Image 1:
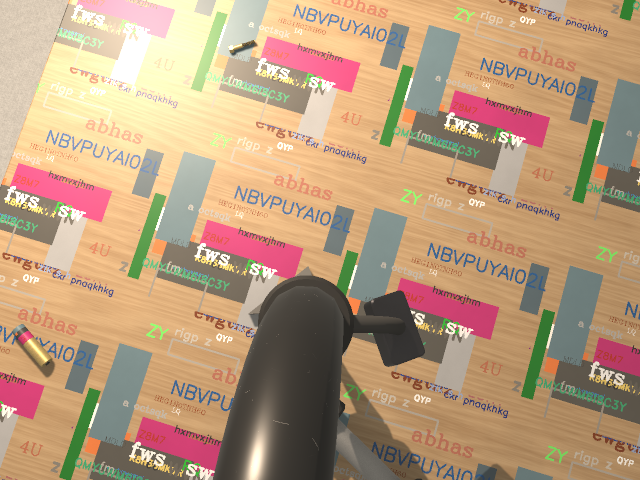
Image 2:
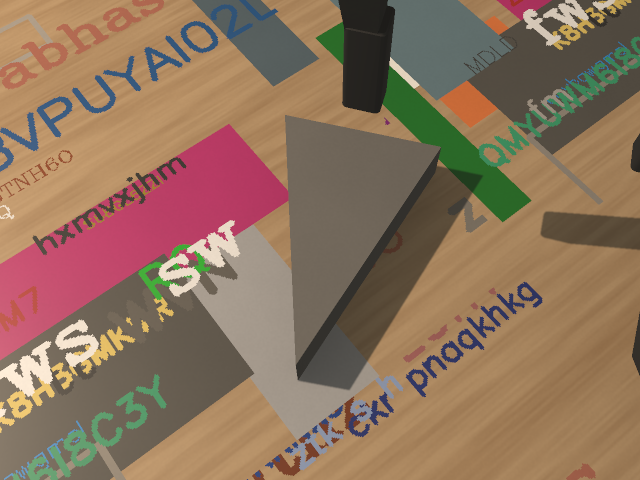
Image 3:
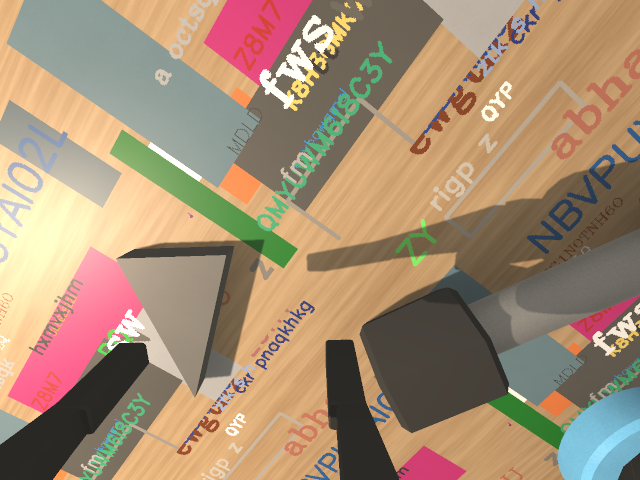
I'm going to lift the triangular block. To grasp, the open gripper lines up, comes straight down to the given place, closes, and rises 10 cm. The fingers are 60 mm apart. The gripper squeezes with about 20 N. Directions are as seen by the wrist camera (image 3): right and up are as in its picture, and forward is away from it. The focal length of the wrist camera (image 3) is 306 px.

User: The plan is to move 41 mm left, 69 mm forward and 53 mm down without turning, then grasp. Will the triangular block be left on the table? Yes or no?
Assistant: Yes

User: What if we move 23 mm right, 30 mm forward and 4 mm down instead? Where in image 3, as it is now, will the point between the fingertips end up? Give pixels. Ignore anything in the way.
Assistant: [307, 334]

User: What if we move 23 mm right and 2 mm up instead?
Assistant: [303, 346]

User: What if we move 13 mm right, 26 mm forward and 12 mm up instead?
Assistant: [283, 300]

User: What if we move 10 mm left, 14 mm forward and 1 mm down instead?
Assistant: [220, 341]

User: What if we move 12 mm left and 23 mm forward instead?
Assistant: [222, 331]

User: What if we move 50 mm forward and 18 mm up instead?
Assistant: [263, 280]

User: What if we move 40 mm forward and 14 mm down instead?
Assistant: [260, 350]

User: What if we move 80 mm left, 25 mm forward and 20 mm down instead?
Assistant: [62, 377]
